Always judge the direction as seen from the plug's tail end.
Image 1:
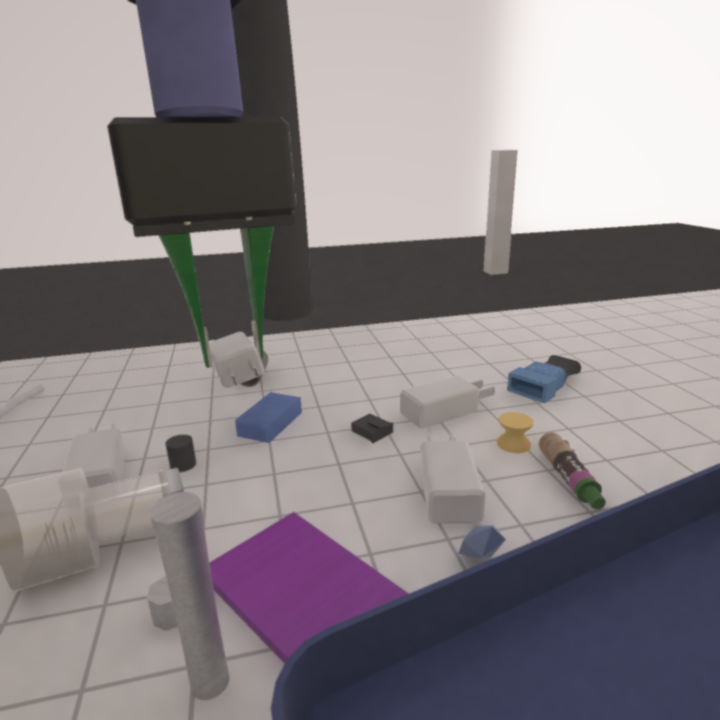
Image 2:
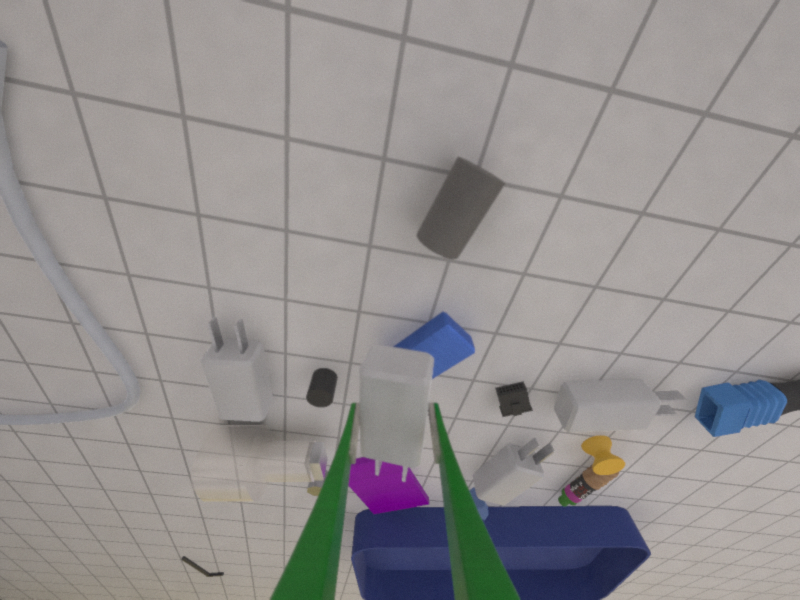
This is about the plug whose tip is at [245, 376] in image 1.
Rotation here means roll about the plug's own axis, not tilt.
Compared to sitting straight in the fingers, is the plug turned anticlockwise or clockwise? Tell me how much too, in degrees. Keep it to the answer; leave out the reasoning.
12 degrees clockwise
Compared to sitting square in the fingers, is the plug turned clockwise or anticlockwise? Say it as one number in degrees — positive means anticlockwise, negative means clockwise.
-12
